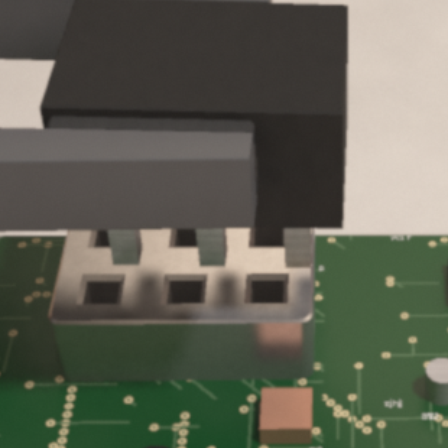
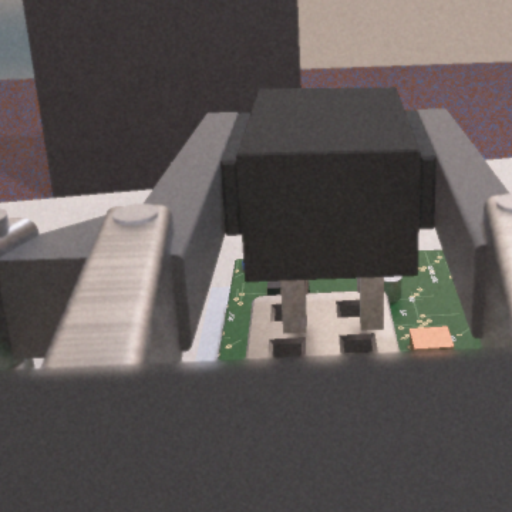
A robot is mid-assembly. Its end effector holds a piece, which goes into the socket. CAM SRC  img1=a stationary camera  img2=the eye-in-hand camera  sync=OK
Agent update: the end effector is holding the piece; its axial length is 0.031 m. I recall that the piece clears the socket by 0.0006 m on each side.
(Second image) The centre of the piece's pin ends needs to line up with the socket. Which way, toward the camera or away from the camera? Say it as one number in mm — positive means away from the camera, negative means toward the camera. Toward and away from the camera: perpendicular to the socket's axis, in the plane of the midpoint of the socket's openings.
-5
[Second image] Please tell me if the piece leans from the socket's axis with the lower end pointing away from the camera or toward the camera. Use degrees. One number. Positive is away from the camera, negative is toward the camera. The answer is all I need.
0
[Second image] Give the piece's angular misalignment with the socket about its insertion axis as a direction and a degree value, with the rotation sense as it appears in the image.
clockwise 2 deg
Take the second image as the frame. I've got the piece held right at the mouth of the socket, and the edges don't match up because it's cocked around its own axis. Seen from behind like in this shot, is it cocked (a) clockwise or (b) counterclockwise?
a
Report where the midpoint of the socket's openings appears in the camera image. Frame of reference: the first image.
(187, 260)
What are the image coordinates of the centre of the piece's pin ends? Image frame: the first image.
(217, 229)
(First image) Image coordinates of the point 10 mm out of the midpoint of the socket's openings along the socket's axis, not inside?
(182, 210)
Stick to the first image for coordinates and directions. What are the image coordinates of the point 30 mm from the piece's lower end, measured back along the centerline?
(203, 58)
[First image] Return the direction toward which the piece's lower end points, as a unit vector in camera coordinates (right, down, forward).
[-0.06, 0.74, 0.67]
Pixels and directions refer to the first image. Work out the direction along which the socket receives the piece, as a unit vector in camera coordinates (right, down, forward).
[-0.06, 0.74, 0.67]
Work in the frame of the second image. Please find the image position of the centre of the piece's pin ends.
(332, 288)
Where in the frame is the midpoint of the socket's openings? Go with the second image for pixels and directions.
(322, 346)
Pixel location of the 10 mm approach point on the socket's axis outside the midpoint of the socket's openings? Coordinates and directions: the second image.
(321, 293)
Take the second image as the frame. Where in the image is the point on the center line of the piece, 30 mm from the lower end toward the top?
(328, 121)
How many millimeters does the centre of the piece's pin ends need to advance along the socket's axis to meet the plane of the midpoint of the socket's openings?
8 mm
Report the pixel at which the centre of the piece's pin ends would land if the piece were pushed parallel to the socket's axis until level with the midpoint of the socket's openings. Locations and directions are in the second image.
(333, 329)
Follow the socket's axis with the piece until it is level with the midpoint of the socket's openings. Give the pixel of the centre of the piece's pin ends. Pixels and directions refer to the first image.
(221, 269)
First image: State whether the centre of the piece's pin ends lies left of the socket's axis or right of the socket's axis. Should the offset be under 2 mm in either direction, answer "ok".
Right
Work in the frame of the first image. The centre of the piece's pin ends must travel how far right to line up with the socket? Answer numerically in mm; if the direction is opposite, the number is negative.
-5
